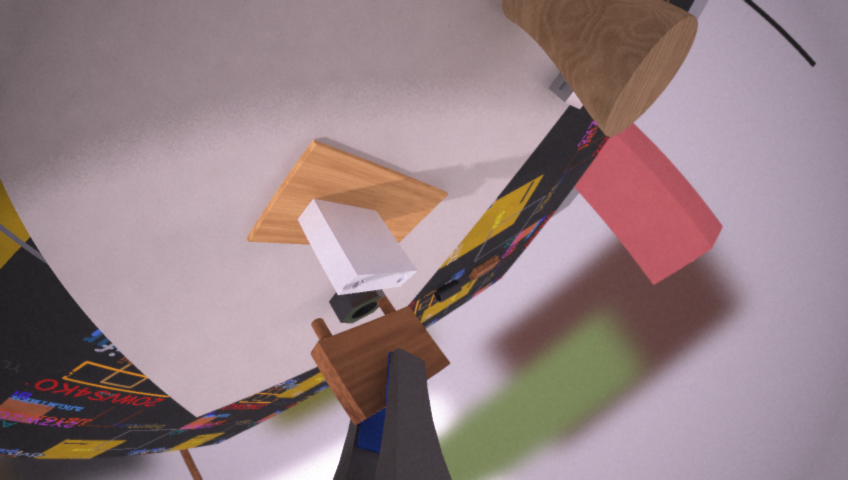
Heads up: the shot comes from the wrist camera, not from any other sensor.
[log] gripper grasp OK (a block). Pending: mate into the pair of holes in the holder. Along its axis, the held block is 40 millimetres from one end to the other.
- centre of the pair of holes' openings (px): (382, 281)
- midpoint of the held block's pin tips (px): (351, 309)
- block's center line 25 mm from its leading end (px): (385, 361)
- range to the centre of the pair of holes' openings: 14.9 cm
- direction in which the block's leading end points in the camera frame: [-0.58, -0.74, 0.35]
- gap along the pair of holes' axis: 8 mm
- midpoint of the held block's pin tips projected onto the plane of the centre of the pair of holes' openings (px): (341, 293)
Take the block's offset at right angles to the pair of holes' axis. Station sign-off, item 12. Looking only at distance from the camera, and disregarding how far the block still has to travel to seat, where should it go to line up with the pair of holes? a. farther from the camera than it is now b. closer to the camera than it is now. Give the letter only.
a
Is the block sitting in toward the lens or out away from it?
in
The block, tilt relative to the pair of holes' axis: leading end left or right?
left
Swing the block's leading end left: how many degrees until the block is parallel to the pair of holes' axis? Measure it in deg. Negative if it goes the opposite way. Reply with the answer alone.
-2
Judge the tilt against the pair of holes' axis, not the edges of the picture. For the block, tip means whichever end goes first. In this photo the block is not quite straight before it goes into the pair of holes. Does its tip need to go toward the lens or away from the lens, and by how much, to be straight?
Toward the lens, 2°
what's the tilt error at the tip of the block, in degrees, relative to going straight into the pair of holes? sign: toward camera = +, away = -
-2°
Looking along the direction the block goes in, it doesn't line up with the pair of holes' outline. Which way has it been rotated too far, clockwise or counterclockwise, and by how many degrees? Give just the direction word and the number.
counterclockwise 15
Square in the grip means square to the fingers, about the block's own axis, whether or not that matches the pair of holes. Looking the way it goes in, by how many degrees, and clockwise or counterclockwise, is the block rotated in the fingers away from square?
It's rotated 12° counterclockwise away from square.
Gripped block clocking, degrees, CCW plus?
+12°
